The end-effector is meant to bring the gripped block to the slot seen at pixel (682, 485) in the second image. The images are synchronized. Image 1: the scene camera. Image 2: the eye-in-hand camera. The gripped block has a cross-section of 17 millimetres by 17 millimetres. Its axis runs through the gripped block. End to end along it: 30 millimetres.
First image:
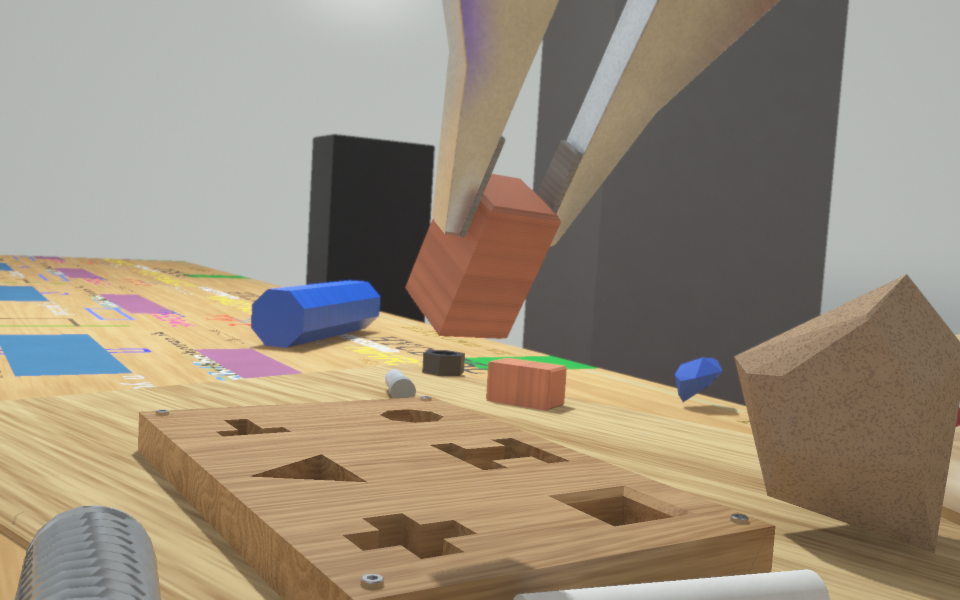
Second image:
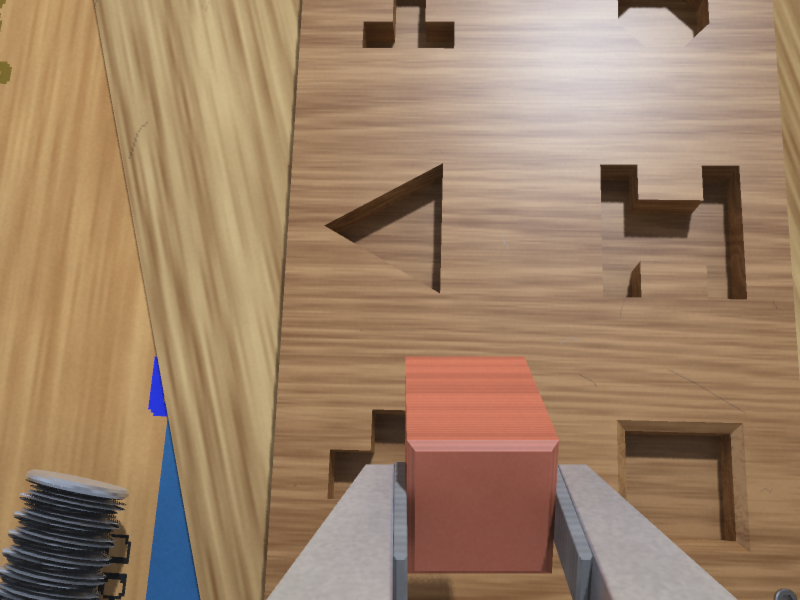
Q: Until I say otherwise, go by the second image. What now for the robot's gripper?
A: Swing the gripped block's back end 3° to the left and 29° toward the top of the picture, pivoting on its leading end. Move the gripped block 41.9 mm to the right and 10.3 mm toward the bottom of the picture. Then push it straight in.
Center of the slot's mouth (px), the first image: (619, 504)
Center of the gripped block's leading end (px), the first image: (454, 316)
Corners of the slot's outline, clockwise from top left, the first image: (558, 497), (623, 488), (682, 512), (615, 522)
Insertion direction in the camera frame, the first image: [-0.06, 1.00, 0.08]
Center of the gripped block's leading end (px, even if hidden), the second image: (463, 408)
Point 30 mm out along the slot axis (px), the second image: (733, 481)
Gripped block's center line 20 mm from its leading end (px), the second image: (474, 471)
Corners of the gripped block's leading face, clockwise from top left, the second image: (411, 360), (516, 360), (512, 456), (411, 456)
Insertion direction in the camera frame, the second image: [0.05, 0.23, 0.97]
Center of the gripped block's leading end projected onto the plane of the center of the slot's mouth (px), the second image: (459, 431)
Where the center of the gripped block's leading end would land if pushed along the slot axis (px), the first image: (442, 514)
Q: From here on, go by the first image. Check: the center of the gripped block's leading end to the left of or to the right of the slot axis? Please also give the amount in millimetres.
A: Left, 39.1 mm
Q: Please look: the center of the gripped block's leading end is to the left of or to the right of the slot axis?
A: Left
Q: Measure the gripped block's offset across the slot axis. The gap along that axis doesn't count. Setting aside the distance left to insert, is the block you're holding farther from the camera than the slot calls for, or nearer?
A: Nearer
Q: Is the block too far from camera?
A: No
